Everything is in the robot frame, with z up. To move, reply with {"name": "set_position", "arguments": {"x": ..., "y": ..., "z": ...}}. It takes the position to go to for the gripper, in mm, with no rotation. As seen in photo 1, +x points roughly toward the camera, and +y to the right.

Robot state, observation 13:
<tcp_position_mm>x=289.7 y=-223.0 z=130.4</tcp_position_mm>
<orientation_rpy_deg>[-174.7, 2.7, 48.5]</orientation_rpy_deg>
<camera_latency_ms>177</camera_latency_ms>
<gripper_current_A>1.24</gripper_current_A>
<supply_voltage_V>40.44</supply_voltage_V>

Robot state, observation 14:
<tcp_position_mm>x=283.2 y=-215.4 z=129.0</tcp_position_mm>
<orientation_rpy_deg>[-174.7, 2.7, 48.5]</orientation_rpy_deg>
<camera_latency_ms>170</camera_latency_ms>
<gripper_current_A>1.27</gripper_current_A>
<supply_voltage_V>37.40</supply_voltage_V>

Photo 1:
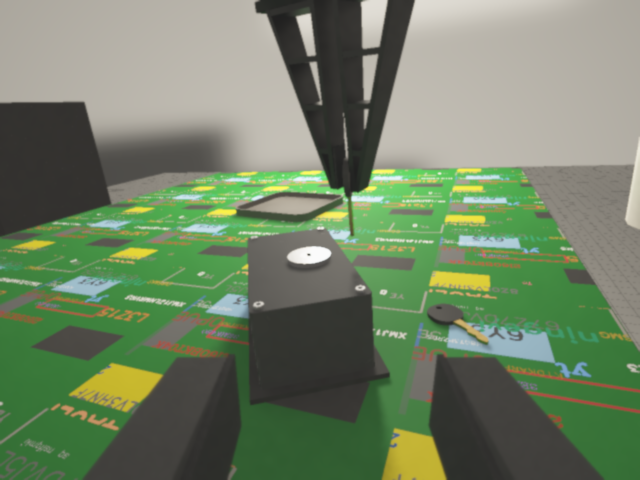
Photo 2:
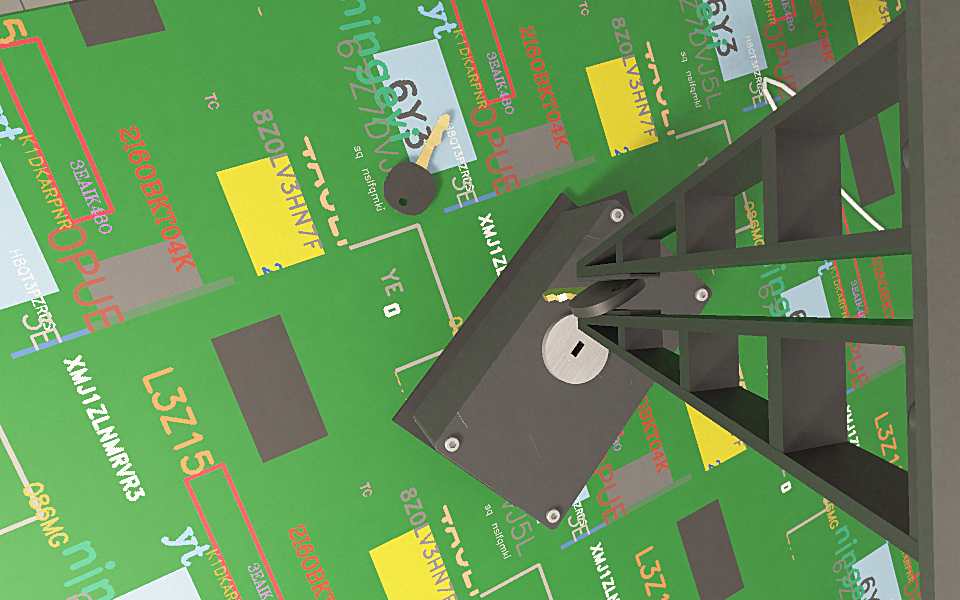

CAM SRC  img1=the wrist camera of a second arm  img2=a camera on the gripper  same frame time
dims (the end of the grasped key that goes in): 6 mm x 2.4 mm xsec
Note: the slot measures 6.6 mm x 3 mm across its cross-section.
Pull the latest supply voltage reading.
37.40 V
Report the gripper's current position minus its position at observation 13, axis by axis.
x=-6.5 y=7.6 z=-1.4
